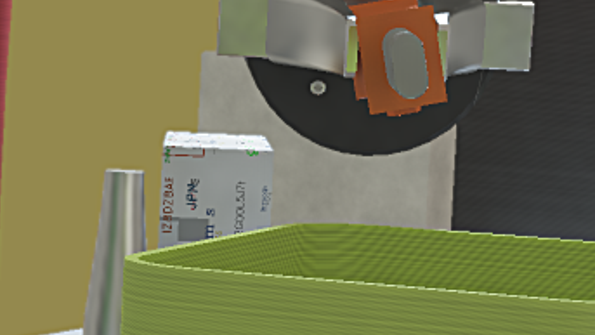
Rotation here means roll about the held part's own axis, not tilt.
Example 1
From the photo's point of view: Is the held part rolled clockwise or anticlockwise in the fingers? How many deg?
13° anticlockwise
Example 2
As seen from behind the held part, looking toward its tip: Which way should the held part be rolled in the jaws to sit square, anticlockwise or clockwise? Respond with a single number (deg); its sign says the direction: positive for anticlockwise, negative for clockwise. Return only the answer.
+13
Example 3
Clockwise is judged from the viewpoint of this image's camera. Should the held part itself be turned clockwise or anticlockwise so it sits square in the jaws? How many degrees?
13° clockwise
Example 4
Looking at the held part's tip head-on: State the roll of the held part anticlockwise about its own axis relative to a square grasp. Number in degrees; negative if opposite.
+13
